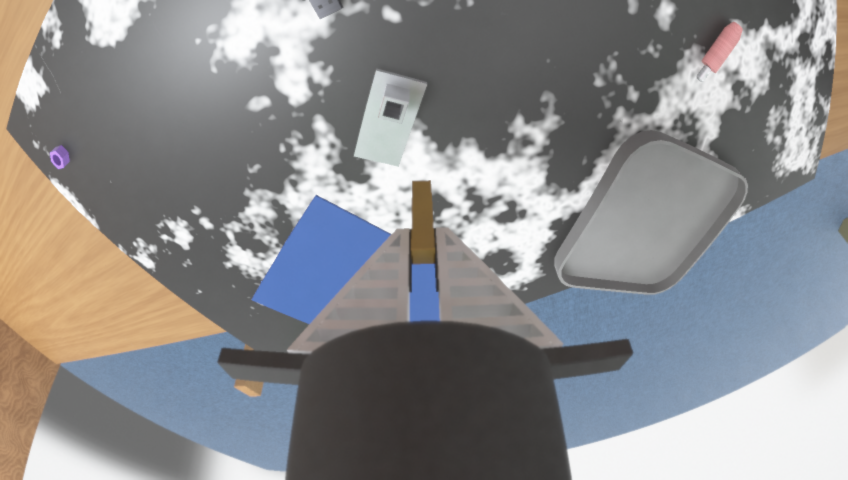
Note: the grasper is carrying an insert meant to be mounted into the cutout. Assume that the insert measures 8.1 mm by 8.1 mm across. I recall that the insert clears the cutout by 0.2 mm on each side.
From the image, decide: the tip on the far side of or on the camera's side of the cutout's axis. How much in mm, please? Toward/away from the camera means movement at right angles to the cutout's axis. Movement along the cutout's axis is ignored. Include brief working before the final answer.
Tip at (421, 187), cutout at (393, 110)
Gap along the axis ≈ 33.0 mm
Pushed straight in, it lands at (420, 149)
Its miss has a component of 37.7 px away from the camera
Scale that way ≈ 1.8 px/mm
Offset = 37.7 / 1.8 = 20.9 mm
=> far side, 20.9 mm

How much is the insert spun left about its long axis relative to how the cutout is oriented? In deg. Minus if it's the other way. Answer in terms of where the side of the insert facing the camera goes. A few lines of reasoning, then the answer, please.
Across its tip, its midline runs from (413, 187) to (429, 187)
Matched to the cutout, that would run from (413, 185) to (429, 189)
So it's rolled about 19° left
=> 19

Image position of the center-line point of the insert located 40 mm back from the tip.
(423, 255)

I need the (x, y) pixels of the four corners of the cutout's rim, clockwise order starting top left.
(386, 100), (404, 104), (399, 120), (382, 115)

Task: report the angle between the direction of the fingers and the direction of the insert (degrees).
0 degrees

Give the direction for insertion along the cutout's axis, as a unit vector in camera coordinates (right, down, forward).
[-0.02, -0.70, 0.71]

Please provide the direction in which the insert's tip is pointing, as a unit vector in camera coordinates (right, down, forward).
[-0.02, -0.70, 0.71]

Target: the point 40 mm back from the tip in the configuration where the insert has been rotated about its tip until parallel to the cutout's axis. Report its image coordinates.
(423, 255)

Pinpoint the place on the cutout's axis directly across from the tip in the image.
(388, 143)

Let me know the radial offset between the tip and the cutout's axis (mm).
25.4 mm

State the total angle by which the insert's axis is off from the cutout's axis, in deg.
0 degrees
